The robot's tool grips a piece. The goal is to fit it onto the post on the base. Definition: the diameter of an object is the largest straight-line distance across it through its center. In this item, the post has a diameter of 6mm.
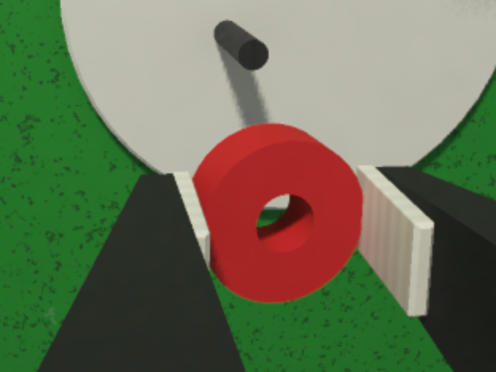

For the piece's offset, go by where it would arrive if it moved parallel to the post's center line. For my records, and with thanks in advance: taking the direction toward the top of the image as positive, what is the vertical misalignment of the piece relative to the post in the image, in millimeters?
-10.0 mm

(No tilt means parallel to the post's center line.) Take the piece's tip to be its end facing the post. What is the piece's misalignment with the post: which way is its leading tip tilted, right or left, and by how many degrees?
Left, 7 degrees

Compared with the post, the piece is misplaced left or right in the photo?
Left

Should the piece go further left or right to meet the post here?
right

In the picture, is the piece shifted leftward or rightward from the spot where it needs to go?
It's shifted leftward.
